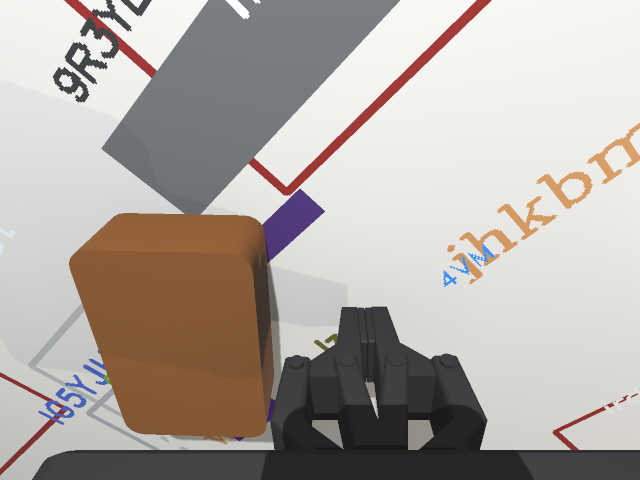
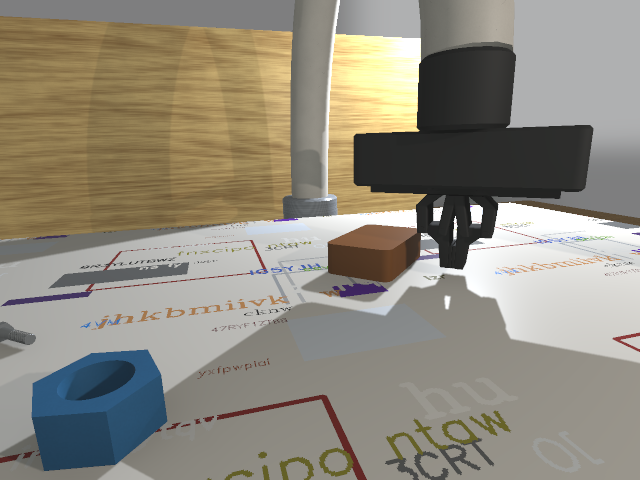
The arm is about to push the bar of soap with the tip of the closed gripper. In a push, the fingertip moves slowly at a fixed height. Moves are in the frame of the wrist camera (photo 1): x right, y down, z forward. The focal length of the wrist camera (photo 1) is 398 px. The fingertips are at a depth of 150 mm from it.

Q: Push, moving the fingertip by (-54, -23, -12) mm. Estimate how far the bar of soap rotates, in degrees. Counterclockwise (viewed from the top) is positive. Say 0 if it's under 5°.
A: 29

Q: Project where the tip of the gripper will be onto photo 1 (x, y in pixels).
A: (211, 268)

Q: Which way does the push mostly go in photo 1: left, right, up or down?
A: left

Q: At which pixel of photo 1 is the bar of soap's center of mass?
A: (191, 332)

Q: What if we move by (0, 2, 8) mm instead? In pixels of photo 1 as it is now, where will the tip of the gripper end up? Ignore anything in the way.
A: (361, 328)

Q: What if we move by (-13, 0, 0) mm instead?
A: (330, 327)

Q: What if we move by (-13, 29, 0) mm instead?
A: (329, 404)

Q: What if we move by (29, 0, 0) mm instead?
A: (441, 327)

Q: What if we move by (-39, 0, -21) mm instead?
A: (248, 342)
